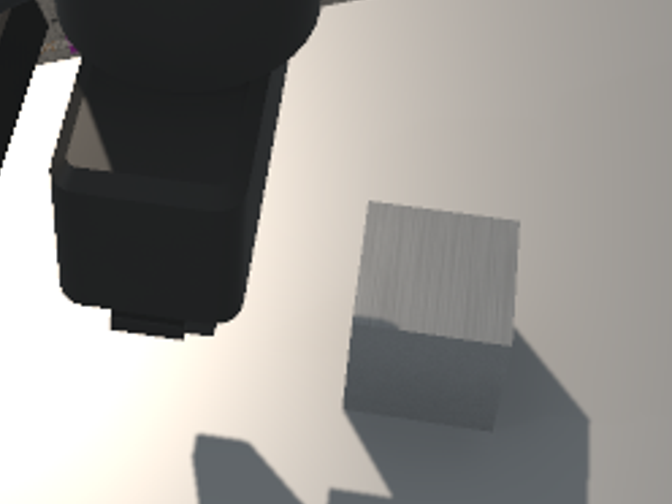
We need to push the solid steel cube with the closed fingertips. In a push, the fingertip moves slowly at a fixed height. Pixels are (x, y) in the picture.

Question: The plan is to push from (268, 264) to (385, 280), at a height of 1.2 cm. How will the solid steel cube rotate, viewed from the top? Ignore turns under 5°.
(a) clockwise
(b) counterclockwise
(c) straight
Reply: a
